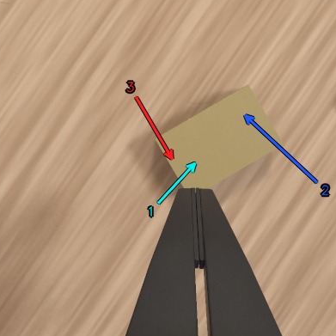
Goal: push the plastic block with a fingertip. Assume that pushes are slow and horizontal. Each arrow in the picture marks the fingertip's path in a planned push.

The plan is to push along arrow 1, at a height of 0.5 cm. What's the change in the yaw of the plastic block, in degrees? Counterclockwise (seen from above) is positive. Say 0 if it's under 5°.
0
